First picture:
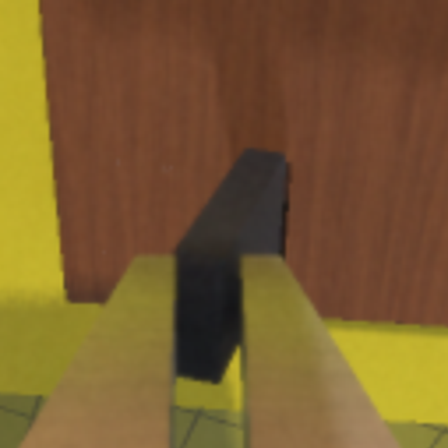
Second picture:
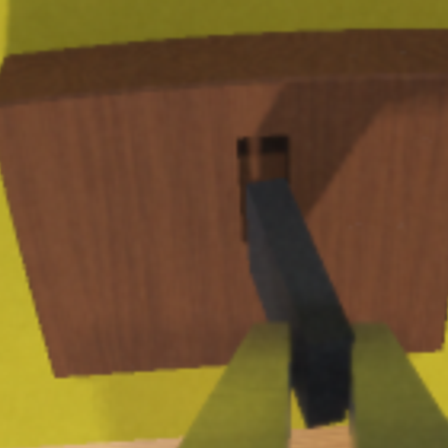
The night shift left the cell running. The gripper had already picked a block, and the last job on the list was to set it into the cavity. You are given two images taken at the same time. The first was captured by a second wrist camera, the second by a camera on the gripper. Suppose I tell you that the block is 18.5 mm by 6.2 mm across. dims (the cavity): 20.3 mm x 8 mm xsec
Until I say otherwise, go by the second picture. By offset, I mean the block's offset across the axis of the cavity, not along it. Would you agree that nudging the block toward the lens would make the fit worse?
No

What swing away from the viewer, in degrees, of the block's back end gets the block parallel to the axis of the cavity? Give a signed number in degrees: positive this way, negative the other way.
-7

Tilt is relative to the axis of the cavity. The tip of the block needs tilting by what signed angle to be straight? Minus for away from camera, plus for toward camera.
-7°

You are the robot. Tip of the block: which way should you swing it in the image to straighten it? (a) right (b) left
a
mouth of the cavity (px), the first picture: (262,217)
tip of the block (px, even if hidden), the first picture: (264,204)
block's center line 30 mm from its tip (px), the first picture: (208,301)
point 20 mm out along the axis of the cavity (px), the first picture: (254,295)
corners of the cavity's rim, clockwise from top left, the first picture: (238,159), (291,162), (284,271), (234,268)
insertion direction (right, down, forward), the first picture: [0.10, -0.64, 0.76]
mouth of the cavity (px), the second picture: (264,190)
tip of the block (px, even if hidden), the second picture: (264,220)
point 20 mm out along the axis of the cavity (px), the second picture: (273,267)
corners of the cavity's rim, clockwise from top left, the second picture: (236,137), (289,134), (290,239), (242,242)
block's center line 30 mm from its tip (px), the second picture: (319,360)
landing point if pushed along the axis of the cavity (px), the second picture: (263,211)
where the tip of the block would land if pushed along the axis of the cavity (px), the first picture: (264,195)
